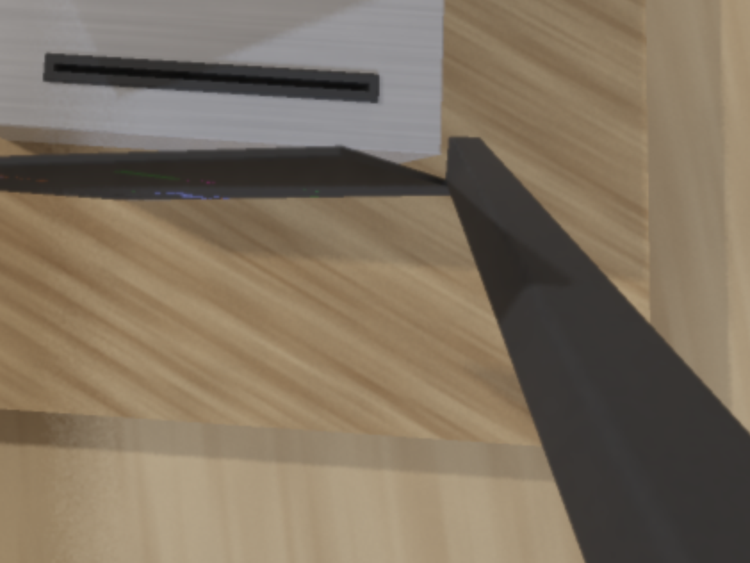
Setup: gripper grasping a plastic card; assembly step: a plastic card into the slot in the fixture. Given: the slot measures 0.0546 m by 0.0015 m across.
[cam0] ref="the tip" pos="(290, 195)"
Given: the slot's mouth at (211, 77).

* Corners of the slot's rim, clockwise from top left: (59, 63), (364, 82), (364, 91), (58, 71)
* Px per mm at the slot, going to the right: 5.8
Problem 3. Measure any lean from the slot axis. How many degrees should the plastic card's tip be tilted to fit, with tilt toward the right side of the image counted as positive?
-20°
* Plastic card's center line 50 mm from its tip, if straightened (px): (330, 189)
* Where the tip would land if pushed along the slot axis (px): (278, 196)
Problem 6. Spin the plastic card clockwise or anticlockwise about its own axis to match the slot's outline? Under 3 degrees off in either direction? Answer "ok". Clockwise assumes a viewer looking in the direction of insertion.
Clockwise
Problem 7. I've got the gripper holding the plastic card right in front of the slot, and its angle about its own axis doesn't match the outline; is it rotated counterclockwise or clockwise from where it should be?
It's rotated 4° counterclockwise from where it should be.
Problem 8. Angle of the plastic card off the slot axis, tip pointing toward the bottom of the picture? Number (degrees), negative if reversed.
1
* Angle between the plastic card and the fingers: 38 degrees
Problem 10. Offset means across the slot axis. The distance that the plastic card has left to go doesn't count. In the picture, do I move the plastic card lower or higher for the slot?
Move it higher in the picture.
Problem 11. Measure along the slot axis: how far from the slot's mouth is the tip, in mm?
Can't tell exactly from nearly end-on: about 11 to 33 mm. A look from the side would help.
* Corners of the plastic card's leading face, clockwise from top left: (131, 194), (466, 189), (466, 195), (131, 200)
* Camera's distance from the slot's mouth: 21.0 cm
